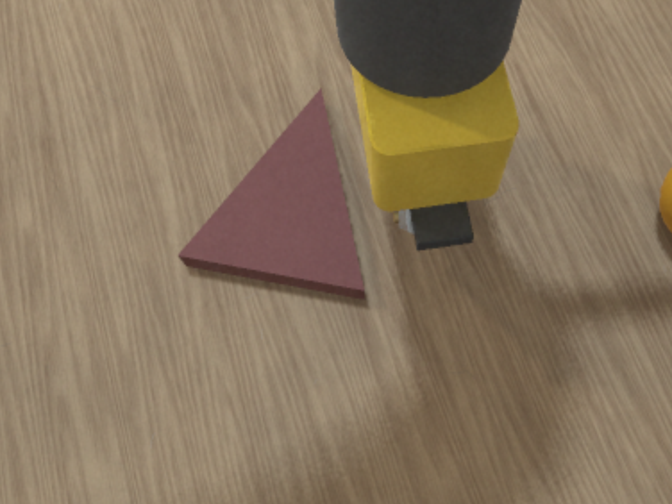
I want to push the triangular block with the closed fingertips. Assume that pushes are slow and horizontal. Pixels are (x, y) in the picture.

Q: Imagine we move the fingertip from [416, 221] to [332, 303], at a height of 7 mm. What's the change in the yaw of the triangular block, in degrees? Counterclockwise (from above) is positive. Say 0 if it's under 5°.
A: -27
